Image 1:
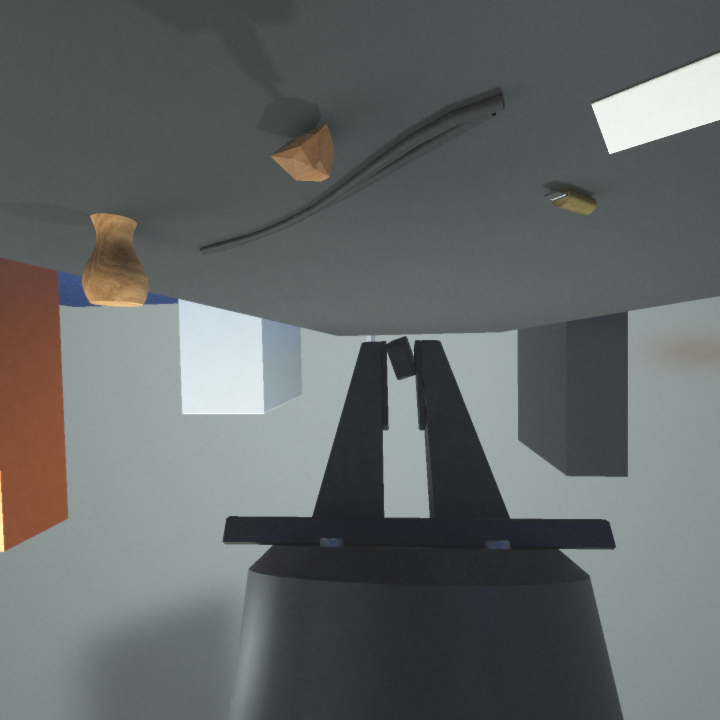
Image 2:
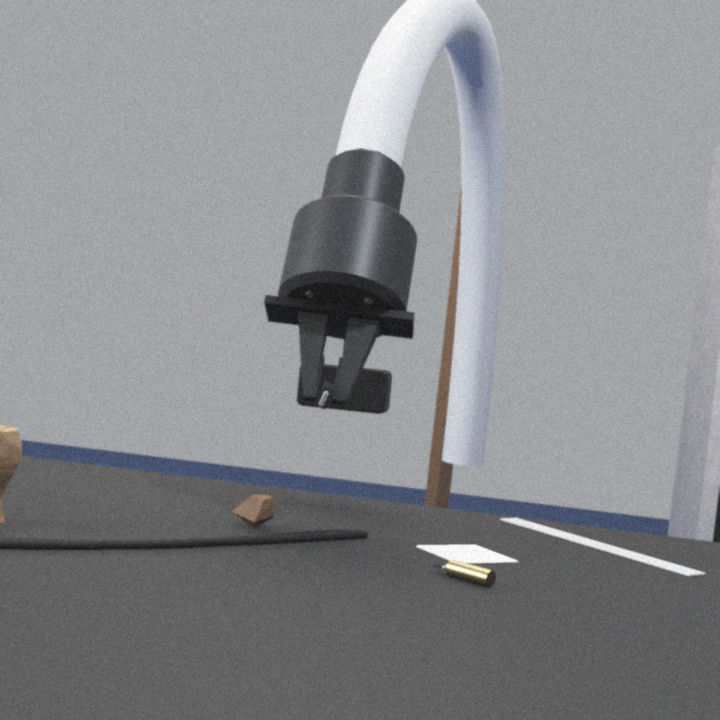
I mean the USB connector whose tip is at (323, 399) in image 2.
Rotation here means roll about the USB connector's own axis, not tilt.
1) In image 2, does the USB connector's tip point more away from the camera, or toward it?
toward
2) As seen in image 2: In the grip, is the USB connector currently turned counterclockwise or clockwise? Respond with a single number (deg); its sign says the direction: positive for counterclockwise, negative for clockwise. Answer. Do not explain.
-18
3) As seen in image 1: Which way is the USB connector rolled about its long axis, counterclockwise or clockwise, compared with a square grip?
counterclockwise
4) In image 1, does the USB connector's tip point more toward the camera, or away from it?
away
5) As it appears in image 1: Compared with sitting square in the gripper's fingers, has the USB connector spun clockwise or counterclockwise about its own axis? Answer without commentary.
counterclockwise
